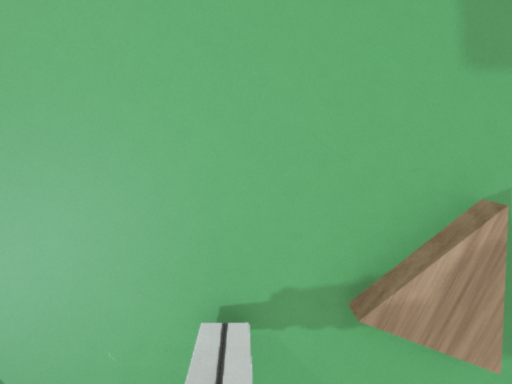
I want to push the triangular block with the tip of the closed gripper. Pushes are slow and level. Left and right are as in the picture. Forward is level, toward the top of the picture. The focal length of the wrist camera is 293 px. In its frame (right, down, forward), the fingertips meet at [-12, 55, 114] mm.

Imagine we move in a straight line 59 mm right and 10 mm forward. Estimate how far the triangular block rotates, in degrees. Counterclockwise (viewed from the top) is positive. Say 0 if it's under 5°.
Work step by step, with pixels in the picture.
The push goes from [225, 332] to [376, 306].
In the picture, it goes mostly right.
The center of mass is at [444, 294].
The push's line passes through the center of mass.
Pushing right, through the center of mass, slides it with almost no turn.
Answer: 0
